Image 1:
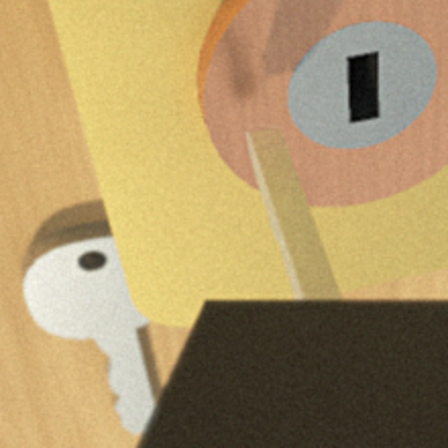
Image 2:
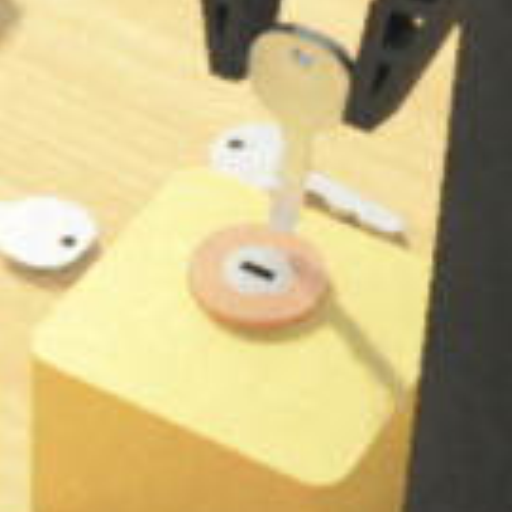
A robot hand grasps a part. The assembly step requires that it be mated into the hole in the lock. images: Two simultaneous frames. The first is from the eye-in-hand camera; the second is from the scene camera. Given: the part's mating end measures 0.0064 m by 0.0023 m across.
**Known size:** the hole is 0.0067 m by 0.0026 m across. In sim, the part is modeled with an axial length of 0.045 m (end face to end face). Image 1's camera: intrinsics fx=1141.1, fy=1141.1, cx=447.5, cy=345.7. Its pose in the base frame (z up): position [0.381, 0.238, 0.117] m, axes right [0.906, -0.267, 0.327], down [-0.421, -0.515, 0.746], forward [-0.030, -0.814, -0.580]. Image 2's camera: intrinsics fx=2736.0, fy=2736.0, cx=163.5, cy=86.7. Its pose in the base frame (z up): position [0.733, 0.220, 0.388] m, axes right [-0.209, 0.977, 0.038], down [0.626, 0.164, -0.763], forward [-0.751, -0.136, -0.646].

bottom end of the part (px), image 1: (262, 138)
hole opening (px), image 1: (363, 88)
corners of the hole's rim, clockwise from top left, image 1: (346, 56), (378, 50), (379, 117), (349, 123)
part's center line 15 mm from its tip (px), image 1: (308, 274)
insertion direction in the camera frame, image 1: [-0.33, -0.75, 0.58]
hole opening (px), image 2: (257, 270)
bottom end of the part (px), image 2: (281, 228)
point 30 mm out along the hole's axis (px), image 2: (268, 145)
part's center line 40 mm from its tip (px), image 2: (305, 58)
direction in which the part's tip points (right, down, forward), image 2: [-0.08, 0.76, 0.64]
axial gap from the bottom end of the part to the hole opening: 3 mm
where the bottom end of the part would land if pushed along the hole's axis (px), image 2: (280, 240)
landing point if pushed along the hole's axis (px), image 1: (252, 112)
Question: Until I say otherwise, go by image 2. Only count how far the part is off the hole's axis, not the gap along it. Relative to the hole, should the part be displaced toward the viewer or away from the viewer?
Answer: Toward the viewer
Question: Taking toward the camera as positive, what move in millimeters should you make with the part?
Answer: 8 mm
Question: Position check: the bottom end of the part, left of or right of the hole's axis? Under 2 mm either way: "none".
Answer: right
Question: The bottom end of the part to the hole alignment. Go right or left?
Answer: left
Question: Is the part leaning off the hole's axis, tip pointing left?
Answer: yes
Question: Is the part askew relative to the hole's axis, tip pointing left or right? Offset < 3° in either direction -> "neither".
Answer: neither
